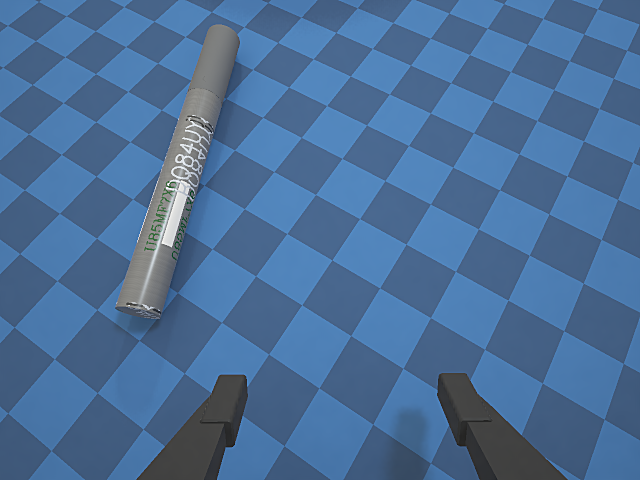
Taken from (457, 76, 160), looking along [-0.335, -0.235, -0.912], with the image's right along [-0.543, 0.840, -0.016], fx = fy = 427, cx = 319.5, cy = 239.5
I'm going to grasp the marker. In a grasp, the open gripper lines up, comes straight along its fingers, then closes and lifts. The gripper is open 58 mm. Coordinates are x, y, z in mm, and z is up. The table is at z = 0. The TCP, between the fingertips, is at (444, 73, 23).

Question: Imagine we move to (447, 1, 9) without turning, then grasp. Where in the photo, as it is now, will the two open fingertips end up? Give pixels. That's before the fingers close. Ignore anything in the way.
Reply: (93, 285) and (248, 283)

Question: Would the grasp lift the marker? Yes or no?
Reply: Yes

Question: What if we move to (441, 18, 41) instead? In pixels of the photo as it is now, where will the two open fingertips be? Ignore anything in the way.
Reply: (95, 267) and (287, 265)

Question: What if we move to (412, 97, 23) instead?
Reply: (365, 341) and (549, 339)

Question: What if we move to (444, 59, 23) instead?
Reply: (210, 360) and (395, 358)
